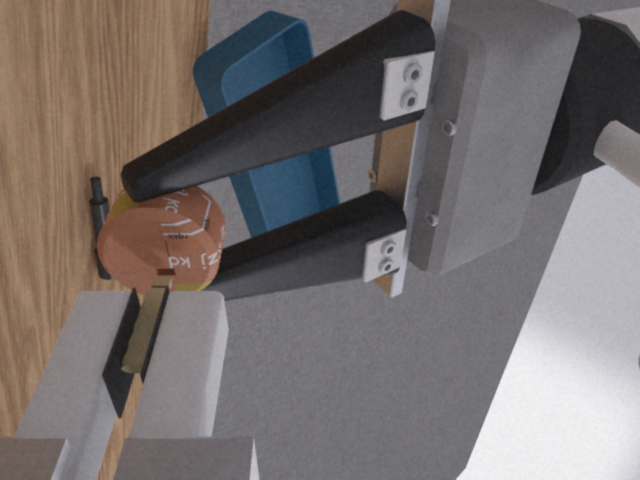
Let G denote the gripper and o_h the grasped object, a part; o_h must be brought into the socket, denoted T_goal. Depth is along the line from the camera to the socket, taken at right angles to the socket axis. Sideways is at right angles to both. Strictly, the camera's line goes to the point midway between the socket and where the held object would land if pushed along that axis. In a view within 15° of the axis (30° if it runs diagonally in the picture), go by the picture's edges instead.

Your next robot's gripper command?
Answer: It's lined up and straight, so guide it straight in.
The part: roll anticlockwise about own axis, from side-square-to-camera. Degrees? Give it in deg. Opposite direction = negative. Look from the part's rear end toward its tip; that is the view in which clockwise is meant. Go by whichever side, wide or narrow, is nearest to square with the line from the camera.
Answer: 21
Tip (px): x=164, y=277
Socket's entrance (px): x=165, y=272
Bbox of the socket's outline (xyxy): [155, 268, 176, 275]
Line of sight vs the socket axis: 45 degrees
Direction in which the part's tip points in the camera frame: [0.00, -0.64, 0.77]
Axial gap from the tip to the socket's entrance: 2.1 mm
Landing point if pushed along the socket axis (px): x=165, y=272
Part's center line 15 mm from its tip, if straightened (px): x=151, y=320
